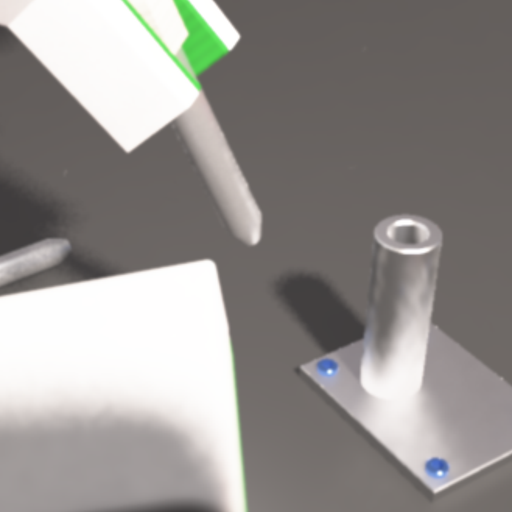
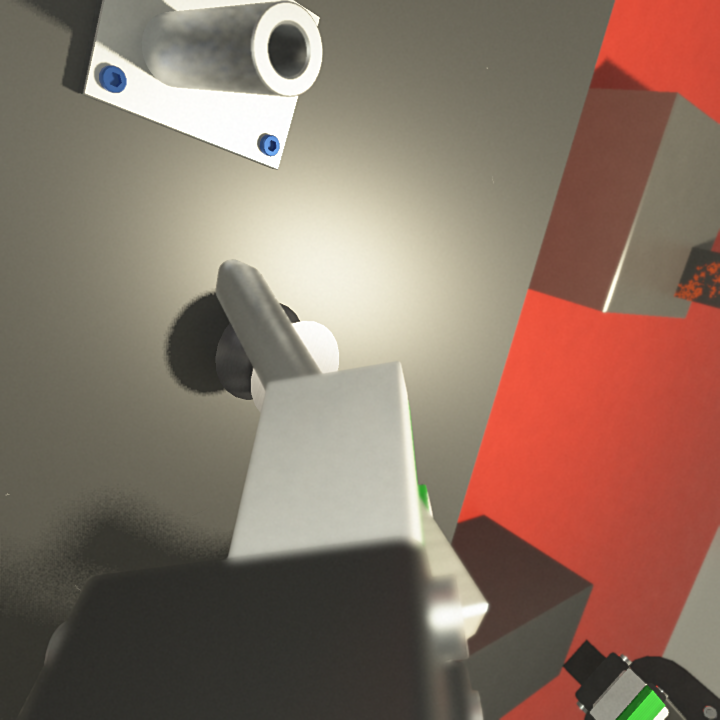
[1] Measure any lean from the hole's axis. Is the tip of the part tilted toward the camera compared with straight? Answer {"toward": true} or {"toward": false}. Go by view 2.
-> {"toward": false}
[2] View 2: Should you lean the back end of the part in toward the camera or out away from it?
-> away
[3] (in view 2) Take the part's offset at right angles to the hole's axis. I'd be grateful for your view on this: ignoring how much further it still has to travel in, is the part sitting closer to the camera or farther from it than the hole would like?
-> closer
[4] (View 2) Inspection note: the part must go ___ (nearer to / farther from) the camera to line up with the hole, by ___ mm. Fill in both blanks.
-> Farther from, 12.7 mm
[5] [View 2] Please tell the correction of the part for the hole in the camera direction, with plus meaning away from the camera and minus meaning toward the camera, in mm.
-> +12.7 mm
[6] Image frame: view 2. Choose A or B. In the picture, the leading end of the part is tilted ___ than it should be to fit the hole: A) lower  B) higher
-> B
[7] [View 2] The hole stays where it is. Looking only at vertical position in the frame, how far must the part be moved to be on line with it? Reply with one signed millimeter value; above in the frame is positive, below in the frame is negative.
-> +41.1 mm
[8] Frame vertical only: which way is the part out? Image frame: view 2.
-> Toward the bottom
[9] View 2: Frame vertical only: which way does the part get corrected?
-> Toward the top
